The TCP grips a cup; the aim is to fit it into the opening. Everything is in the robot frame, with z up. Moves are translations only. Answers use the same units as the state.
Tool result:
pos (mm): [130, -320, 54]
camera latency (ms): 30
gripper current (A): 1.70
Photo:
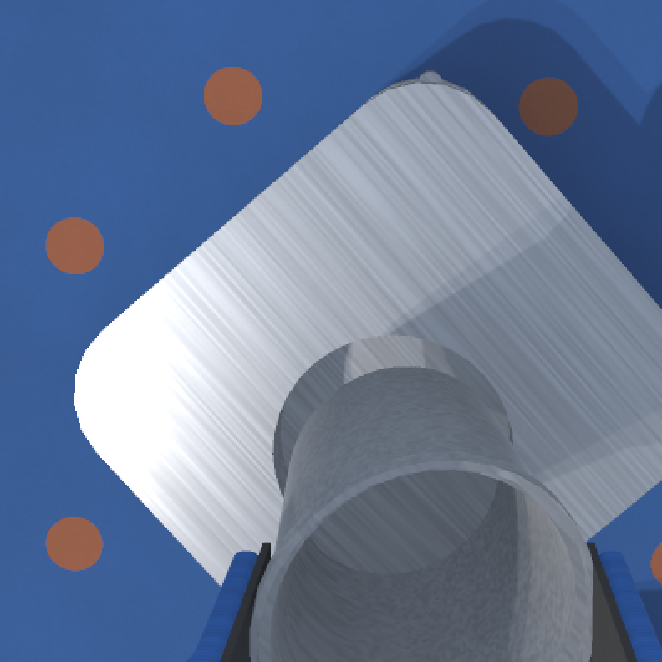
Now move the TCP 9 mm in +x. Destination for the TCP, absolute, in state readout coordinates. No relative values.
[139, -320, 54]
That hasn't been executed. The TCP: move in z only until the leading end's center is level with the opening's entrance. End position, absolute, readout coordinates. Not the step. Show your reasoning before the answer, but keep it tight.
Now at [130, -320, 54]
Move by [0, 0, -9]
x: 130 + 0 = 130
y: -320 + 0 = -320
z: 54 - 9 = 45
Answer: [130, -320, 45]
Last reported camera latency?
30 ms
